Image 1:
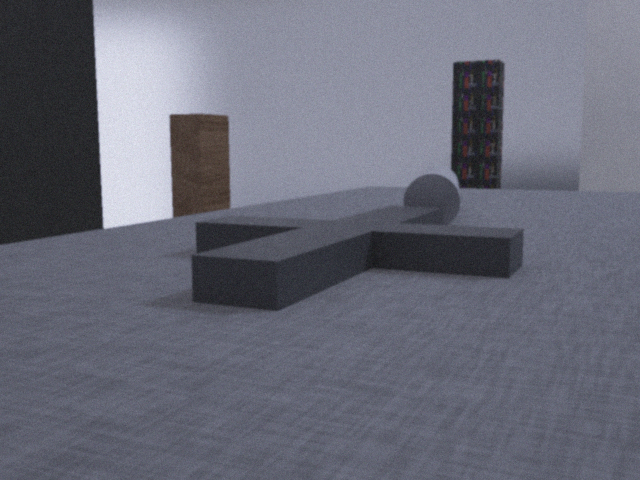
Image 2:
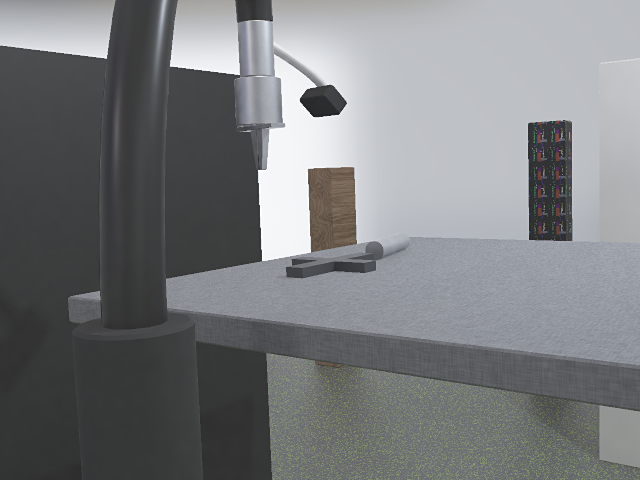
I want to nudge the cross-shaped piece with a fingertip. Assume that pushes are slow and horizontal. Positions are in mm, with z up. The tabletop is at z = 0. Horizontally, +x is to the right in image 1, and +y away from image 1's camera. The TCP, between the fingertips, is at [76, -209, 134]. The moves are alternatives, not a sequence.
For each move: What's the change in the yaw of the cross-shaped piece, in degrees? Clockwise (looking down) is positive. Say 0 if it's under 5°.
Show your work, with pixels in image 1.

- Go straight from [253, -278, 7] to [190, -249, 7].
Center of mass: [351, 242]
Path: [595, 254] to [386, 242]
The line of the push goes through the center of mass.
That leaves almost no lever to turn it.
Answer: 0

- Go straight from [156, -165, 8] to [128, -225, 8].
Center of mass: [351, 242]
Path: [298, 217] to [222, 233]
Looking along the push, its line passes 53 mm right of the center of mass.
Pushing on the right turns it counterclockwise.
Answer: -16

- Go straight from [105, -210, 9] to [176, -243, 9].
Center of mass: [351, 242]
Path: [170, 227] to [345, 236]
The line of the push goes through the center of mass.
That leaves almost no lever to turn it.
Answer: 0

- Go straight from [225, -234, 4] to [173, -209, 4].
Center of mass: [351, 242]
Path: [475, 244] to [336, 236]
Looking along the push, its line passes 29 mm right of the center of mass.
Pushing on the right turns it counterclockwise.
Answer: -28
